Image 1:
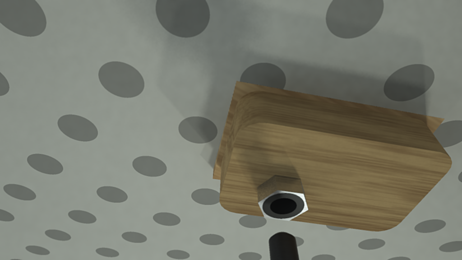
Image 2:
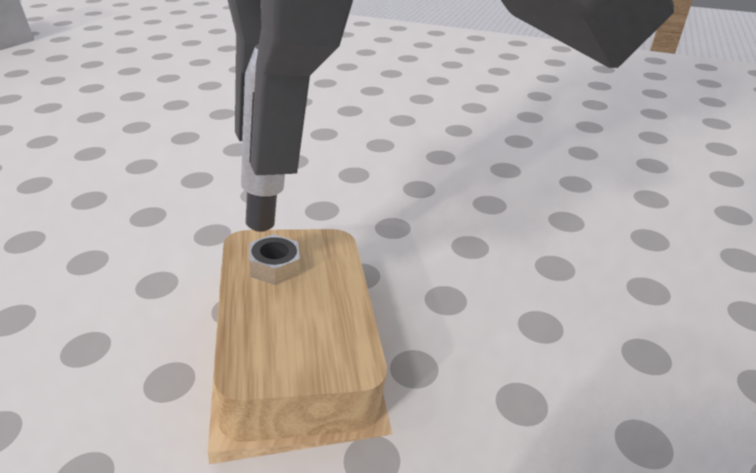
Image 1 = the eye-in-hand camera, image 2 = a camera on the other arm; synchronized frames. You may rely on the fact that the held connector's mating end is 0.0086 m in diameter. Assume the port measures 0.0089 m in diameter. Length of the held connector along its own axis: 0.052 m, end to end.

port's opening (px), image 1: (283, 206)
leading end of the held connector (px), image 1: (281, 237)
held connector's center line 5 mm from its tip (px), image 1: (283, 251)
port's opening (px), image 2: (274, 250)
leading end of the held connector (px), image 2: (259, 226)
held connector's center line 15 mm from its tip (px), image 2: (262, 182)
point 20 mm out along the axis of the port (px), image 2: (274, 195)
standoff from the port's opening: 9.0 mm
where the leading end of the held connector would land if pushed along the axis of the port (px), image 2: (260, 250)
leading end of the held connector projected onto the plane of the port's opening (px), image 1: (278, 213)
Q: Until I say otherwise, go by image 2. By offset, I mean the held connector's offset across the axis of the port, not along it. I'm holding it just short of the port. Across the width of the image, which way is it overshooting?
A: To the left.
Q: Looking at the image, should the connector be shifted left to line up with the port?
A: No
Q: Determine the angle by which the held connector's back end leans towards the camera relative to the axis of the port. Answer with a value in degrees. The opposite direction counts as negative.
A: -1.0
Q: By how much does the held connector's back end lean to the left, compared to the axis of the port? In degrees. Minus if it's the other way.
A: -3.8
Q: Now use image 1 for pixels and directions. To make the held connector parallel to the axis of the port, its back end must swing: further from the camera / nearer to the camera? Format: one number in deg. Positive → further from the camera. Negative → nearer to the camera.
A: 3.8
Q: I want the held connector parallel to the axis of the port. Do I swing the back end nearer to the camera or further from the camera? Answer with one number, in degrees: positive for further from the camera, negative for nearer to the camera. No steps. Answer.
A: 3.8
